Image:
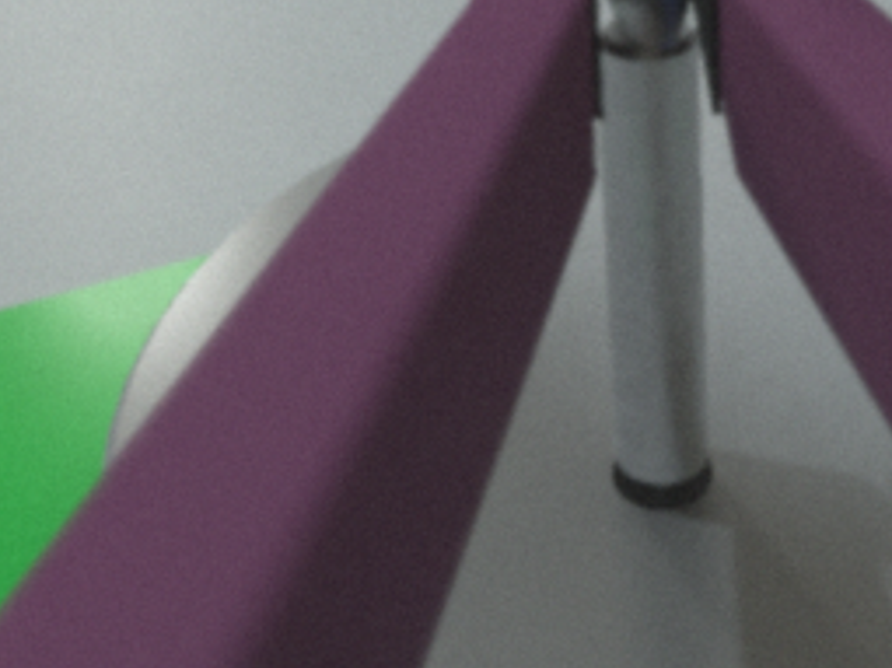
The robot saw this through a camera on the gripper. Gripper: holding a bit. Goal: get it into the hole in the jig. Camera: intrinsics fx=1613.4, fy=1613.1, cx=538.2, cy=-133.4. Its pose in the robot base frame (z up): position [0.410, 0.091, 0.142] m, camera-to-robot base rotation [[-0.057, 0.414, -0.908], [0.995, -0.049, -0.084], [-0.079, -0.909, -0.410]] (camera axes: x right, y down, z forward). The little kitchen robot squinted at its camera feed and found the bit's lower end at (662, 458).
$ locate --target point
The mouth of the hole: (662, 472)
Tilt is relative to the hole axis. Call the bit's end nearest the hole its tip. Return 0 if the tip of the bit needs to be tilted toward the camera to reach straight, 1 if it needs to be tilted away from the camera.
1
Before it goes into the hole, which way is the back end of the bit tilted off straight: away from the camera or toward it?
The back end is tilted 4° away from the camera.
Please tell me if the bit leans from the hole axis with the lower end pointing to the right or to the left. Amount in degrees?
1° left
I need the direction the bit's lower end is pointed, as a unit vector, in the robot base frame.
[0.07, -0.02, -1.00]
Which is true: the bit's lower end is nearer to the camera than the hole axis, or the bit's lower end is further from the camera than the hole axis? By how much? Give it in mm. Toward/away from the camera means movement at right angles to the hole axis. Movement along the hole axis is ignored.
0.1 mm nearer
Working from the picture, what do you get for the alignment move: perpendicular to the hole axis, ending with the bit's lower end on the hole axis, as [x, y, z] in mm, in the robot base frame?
[-0.1, -0.1, 0.0]
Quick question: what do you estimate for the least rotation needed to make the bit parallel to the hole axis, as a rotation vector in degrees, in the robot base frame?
[1, 4, 0]
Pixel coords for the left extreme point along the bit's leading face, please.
(624, 459)
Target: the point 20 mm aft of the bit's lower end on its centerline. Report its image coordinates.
(654, 260)
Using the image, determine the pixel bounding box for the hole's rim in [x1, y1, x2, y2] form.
[611, 434, 712, 511]
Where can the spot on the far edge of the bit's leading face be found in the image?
(660, 433)
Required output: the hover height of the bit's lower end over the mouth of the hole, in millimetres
1.7
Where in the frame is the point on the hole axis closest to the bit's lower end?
(661, 457)
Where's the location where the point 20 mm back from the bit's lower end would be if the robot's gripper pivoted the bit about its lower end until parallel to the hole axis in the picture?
(650, 271)
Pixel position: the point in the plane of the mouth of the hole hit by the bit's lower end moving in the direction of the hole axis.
(662, 473)
